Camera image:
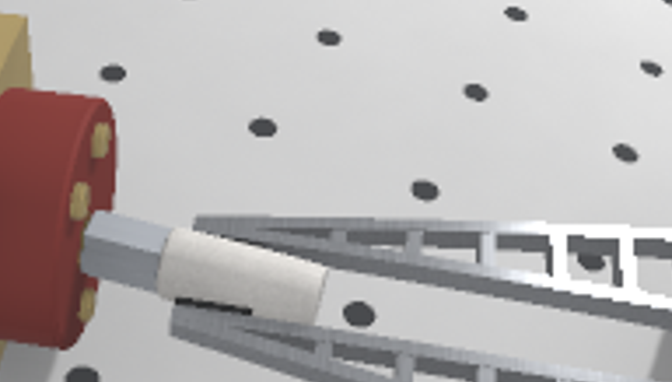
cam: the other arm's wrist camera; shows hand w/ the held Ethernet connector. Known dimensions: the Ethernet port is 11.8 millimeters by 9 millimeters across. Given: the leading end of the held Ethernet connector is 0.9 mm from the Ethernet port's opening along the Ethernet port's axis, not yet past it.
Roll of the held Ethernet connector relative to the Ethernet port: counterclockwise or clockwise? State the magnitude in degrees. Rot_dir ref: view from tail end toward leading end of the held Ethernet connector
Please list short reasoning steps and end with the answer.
Across its leading end, its midline runs from [82, 259] to [99, 226]
Matched to the Ethernet port, that would run from [82, 259] to [99, 226]
So it's rolled about 0°
Final answer: 0°

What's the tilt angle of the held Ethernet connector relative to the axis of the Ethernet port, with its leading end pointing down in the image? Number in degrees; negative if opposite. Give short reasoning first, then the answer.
Leading end at [90, 242]
30 mm back along its center line: [244, 282]
If it were straight, that would be at [249, 266]
The difference has a component of 16.4 px down in the image
At about 5.44 px/mm, that's 16.4 / 5.44 = 3.0 mm
Its tail end leans asin(3.0 / 30) = 6° that way, so its leading end points up in the image
Final answer: -6

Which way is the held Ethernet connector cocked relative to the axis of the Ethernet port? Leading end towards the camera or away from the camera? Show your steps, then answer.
If it were straight, the held Ethernet connector would be seen about 79° from end-on
It's seen about 74° from end-on
Its tail end leans 79 - 74 = 5° towards the camera, so its leading end points away from the camera
Final answer: away

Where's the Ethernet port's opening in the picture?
[86, 241]

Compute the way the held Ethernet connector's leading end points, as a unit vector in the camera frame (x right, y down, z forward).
[-0.95, -0.27, 0.15]

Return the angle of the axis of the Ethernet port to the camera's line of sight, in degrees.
79°

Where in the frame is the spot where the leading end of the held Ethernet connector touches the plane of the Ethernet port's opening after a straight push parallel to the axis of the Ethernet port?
[86, 241]

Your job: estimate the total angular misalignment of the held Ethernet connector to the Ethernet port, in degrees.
8°
